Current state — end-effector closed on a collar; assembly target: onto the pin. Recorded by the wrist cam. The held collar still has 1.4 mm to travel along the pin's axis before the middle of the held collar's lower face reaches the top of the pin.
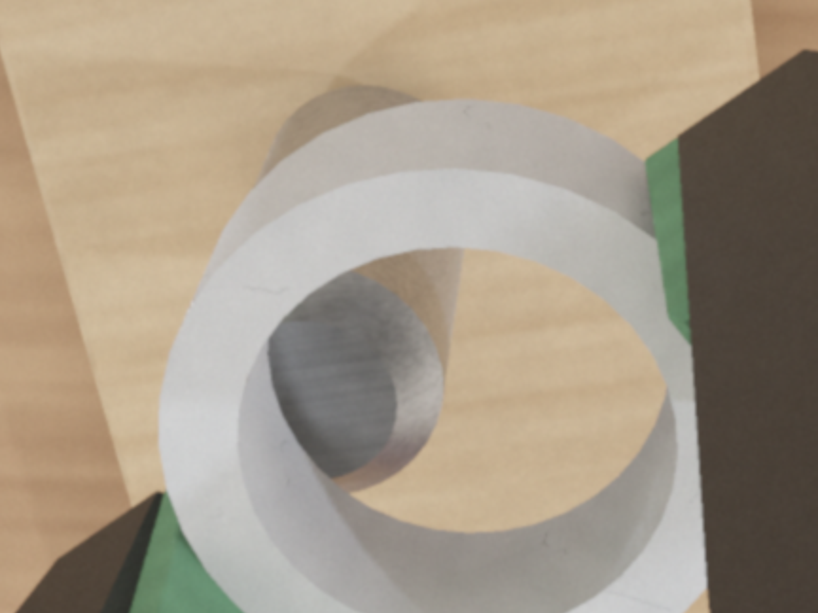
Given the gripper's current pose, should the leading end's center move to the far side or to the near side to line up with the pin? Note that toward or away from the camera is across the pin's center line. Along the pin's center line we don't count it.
far side

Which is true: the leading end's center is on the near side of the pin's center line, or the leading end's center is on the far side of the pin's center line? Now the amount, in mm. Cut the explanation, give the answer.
near side, 5 mm

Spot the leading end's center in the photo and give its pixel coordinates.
(468, 358)

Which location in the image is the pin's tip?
(308, 402)

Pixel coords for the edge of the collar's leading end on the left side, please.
(198, 303)

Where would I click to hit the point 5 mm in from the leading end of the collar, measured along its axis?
(461, 409)

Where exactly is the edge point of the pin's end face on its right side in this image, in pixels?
(395, 420)

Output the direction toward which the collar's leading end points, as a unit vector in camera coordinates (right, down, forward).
[0.03, -0.45, 0.89]

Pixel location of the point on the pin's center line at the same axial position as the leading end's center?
(304, 416)

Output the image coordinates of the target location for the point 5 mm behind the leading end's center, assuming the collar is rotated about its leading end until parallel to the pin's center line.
(461, 409)

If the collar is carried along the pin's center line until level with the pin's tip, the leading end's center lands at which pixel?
(469, 345)
